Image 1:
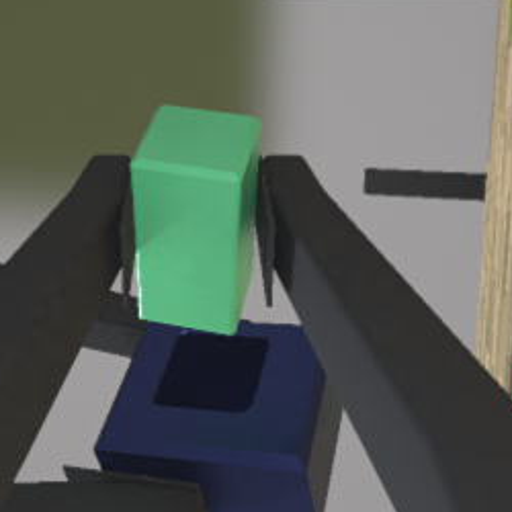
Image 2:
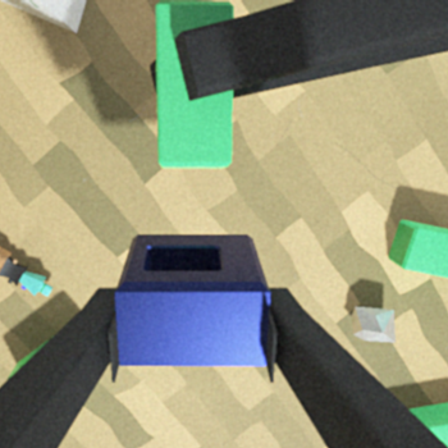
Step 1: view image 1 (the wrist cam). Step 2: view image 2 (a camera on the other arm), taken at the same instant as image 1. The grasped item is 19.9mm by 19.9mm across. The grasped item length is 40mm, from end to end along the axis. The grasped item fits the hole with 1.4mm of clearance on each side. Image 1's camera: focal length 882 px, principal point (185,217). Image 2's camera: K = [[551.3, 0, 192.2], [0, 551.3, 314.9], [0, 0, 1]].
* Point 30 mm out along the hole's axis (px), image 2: (181,154)
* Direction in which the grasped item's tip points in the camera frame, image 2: [0.00, 0.97, 0.23]
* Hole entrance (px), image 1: (211,368)
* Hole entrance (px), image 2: (182,257)
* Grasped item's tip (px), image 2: (193,167)
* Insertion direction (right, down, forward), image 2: [0.00, 0.90, 0.43]
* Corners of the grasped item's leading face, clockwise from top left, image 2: (162,166), (227,166), (222,168), (163,168)
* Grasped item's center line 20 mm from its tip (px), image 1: (197,223)
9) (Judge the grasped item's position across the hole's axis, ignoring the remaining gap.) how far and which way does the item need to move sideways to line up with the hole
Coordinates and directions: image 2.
3.4 mm left
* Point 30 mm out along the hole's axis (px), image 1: (184,271)
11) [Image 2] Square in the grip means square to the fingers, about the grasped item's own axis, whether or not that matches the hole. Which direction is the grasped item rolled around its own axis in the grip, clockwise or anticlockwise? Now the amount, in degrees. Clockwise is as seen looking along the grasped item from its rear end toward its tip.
13.6° clockwise
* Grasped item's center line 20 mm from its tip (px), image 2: (193,92)
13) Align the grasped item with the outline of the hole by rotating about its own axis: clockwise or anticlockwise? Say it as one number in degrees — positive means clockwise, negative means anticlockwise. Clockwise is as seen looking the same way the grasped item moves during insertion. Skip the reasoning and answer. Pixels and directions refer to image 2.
1.6
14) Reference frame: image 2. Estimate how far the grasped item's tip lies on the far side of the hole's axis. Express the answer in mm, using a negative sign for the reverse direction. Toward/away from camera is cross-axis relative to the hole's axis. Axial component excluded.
2.9
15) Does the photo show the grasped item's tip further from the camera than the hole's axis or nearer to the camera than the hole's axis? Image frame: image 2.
Further
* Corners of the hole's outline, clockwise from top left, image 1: (179,330), (269,335), (248,411), (150,403)
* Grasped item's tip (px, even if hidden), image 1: (197,296)
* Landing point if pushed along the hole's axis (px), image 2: (193,254)
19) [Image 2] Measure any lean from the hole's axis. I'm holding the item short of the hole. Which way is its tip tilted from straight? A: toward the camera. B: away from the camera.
A
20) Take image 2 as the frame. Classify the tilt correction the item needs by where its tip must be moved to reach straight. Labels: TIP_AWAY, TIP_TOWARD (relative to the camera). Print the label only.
TIP_AWAY
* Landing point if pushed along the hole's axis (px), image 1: (220,380)
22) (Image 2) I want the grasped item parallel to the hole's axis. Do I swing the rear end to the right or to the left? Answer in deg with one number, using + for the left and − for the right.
0.0
